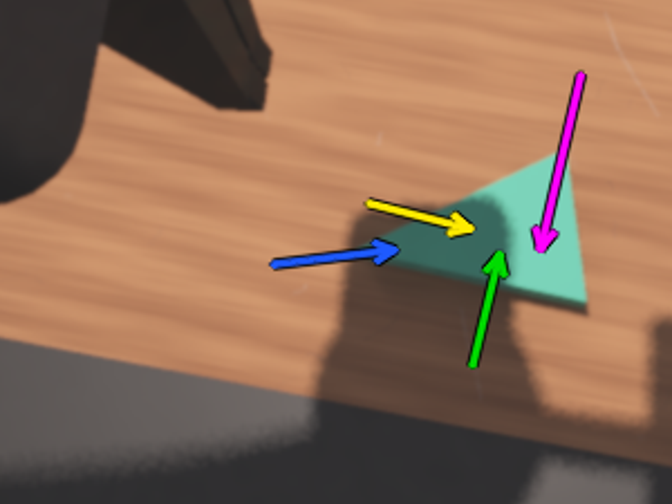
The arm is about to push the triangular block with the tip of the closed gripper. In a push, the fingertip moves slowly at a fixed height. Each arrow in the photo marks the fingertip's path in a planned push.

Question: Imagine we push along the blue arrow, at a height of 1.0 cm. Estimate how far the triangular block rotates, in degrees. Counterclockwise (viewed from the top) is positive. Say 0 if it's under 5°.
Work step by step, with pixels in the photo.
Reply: The push goes from (274, 264) to (394, 249).
In the photo, it goes mostly right.
The center of mass is at (503, 237).
The push's line passes through the center of mass.
Pushing right, through the center of mass, slides it with almost no turn.
Answer: 0
